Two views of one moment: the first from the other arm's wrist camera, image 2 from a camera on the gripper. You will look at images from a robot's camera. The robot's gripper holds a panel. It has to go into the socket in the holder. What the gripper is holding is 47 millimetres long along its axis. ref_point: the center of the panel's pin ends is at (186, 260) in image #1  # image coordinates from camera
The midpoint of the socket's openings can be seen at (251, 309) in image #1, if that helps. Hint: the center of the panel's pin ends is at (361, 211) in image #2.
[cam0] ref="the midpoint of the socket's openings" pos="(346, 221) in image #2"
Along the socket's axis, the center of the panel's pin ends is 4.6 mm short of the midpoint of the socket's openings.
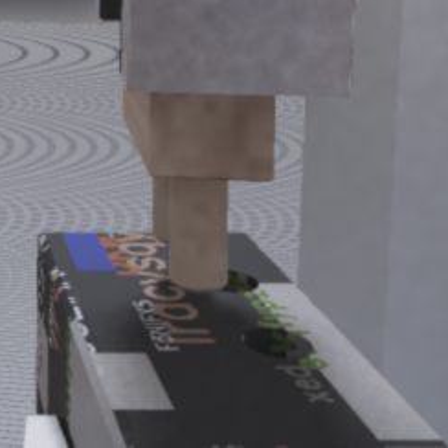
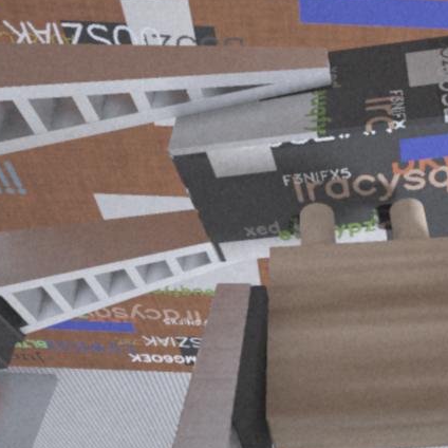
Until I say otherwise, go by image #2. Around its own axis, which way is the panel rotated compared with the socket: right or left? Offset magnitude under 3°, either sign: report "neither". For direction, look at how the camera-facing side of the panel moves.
right
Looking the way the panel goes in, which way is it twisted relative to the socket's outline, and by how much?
Clockwise, 7°
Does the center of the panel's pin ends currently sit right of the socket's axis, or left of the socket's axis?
right
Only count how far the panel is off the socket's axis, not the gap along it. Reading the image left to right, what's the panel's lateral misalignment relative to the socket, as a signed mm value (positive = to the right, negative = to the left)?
+3.0 mm
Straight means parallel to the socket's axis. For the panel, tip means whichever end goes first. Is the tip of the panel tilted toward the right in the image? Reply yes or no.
no
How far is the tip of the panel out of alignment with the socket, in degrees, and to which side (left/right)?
3 degrees, left
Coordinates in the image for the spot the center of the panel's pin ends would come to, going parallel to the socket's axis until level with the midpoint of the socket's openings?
(360, 195)
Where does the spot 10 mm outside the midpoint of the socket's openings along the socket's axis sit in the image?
(347, 257)
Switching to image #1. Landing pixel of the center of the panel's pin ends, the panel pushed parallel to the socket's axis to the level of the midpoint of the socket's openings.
(186, 296)
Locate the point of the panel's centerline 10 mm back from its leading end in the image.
(187, 180)
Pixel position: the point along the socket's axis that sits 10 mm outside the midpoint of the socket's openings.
(253, 228)
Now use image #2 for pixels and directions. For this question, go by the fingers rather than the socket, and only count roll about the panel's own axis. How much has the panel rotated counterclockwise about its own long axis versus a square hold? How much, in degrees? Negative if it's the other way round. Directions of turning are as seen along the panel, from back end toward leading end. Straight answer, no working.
0
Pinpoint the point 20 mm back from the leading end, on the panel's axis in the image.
(371, 291)
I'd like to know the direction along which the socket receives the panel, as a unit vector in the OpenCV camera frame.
[-0.02, -0.78, 0.62]
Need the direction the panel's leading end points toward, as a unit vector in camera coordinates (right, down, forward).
[-0.08, -0.78, 0.62]
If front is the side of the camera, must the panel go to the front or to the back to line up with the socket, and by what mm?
To the back, 7.2 mm.
